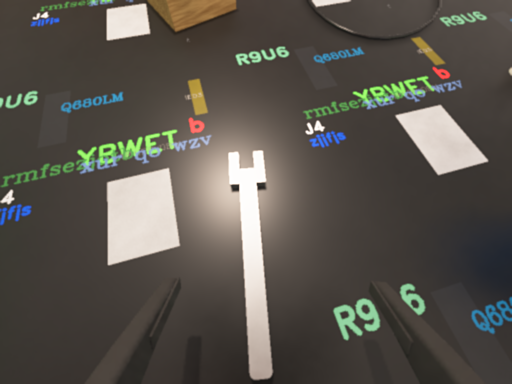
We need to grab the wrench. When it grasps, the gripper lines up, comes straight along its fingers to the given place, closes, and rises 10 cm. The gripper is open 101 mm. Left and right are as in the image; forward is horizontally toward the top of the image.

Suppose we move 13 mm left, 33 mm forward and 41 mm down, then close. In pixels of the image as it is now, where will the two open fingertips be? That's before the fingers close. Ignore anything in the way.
[185, 239] and [318, 242]

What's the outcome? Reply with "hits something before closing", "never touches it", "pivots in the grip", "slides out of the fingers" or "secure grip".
secure grip
